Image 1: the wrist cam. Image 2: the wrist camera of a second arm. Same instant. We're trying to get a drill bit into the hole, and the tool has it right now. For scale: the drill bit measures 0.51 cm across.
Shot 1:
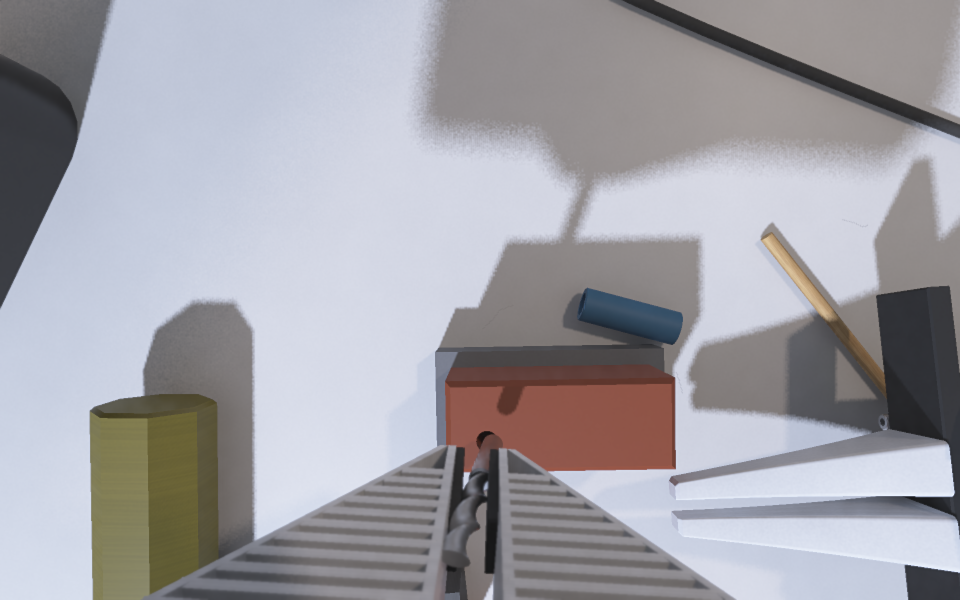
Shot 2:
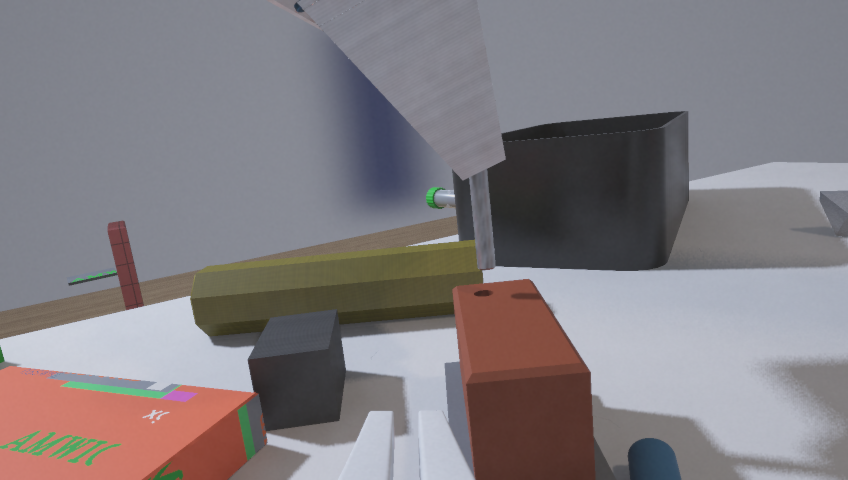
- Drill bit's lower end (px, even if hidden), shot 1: [493, 444]
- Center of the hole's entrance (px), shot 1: [486, 441]
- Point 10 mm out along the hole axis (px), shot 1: [486, 452]
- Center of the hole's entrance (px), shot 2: [483, 293]
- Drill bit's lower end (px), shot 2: [486, 268]
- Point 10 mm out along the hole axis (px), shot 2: [480, 259]
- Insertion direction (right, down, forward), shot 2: [0.11, 0.97, 0.22]
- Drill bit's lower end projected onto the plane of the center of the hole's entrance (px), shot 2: [489, 294]
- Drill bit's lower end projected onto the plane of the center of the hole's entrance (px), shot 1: [492, 436]
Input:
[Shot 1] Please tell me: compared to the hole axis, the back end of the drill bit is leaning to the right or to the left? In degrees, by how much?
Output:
6° left
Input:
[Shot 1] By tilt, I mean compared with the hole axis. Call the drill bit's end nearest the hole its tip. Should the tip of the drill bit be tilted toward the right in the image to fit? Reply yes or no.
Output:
no
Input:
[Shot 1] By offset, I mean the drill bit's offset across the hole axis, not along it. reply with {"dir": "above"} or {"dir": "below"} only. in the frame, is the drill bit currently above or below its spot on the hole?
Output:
{"dir": "above"}
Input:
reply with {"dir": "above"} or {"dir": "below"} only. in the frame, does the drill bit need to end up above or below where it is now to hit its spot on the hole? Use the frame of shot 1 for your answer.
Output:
{"dir": "below"}
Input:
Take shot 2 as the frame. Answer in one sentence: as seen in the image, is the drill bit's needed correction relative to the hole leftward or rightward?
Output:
Its needed correction is leftward.
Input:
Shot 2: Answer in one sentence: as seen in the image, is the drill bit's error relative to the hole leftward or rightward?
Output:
Its error is rightward.
